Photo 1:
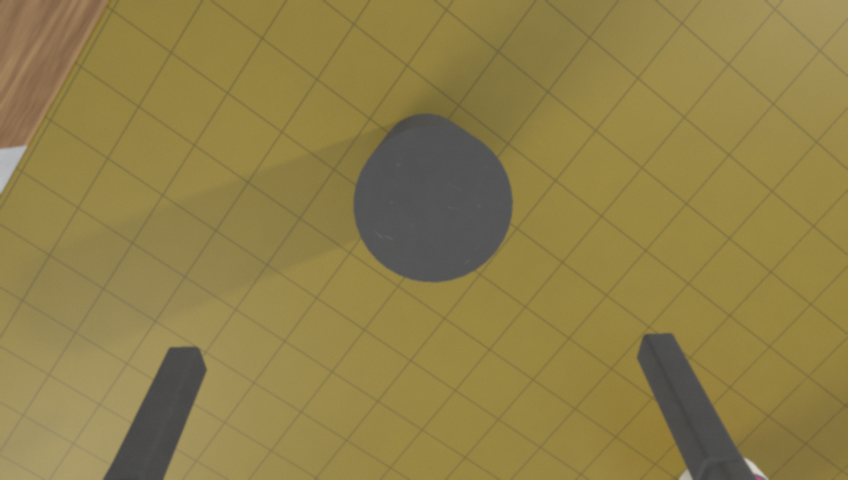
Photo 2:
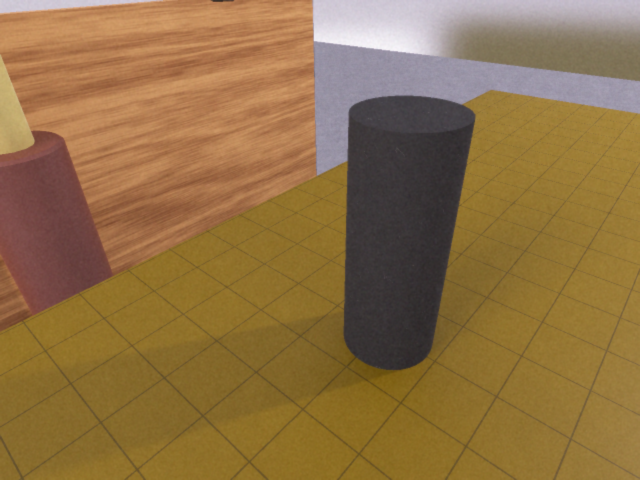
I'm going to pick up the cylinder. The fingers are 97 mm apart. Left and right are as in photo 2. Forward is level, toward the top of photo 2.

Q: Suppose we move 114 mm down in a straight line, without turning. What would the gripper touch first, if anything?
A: Nothing
